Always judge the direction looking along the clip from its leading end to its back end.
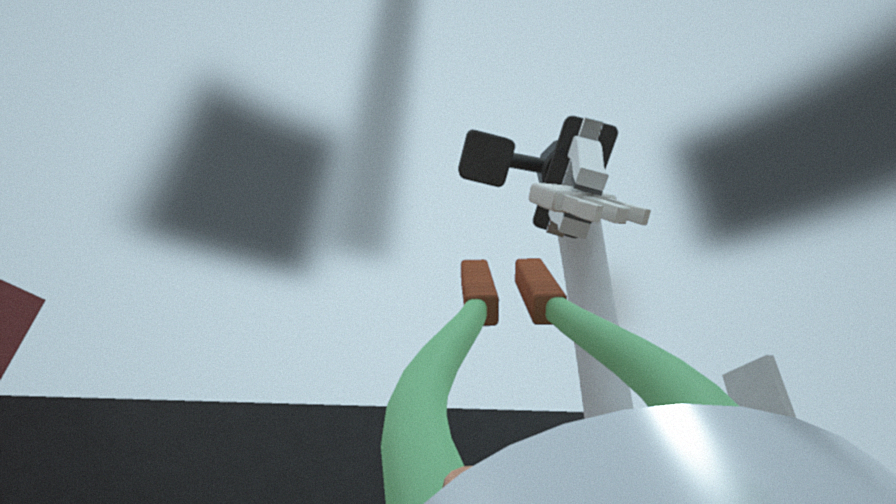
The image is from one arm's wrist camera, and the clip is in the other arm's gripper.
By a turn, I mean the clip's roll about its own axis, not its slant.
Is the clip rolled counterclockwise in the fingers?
yes
